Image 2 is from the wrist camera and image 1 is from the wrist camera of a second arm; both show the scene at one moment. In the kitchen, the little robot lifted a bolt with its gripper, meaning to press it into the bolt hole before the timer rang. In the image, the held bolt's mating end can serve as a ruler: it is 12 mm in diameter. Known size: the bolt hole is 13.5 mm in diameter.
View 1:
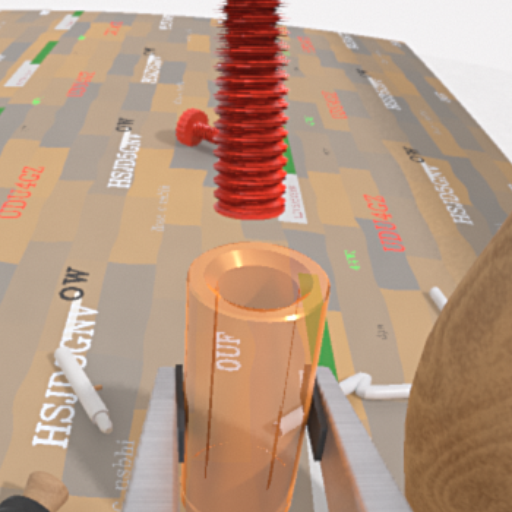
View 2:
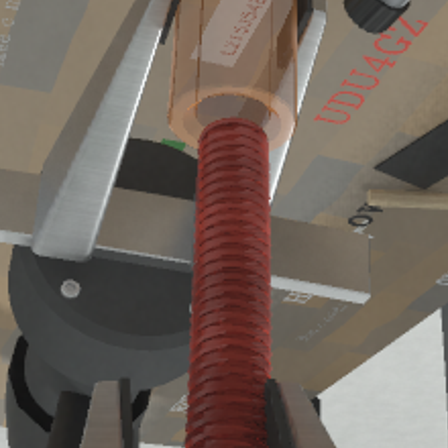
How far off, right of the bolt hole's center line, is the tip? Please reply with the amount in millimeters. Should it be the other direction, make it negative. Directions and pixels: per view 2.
0.4

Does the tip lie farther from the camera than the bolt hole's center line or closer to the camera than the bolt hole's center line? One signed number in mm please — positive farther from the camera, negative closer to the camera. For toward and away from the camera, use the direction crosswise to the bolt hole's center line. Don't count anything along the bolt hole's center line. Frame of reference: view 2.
-7.1

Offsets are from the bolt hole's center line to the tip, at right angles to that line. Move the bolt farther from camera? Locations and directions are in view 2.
Yes

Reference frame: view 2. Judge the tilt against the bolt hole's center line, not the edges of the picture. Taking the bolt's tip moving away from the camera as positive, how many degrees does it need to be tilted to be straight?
-11.6°

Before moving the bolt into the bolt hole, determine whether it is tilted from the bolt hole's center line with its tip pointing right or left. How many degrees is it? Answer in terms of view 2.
1.6° left

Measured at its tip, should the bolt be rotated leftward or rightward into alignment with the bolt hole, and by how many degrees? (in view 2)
Rightward, 1.6°

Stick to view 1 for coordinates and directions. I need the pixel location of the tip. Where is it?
[249, 210]

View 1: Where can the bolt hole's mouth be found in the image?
[259, 277]

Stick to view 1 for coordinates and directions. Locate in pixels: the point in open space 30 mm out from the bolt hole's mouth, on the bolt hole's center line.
[274, 97]

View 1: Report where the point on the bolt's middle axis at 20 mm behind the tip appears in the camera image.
[251, 87]

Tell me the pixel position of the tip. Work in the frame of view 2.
[233, 140]

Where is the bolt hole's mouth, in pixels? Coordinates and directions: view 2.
[232, 123]

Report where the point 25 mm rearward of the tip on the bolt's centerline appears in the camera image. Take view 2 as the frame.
[232, 257]

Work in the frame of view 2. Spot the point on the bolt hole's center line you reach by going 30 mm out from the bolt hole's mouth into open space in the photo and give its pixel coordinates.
[224, 275]

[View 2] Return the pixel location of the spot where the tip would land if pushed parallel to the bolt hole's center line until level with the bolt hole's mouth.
[235, 100]

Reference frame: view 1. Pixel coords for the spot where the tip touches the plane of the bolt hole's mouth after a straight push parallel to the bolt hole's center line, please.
[246, 254]
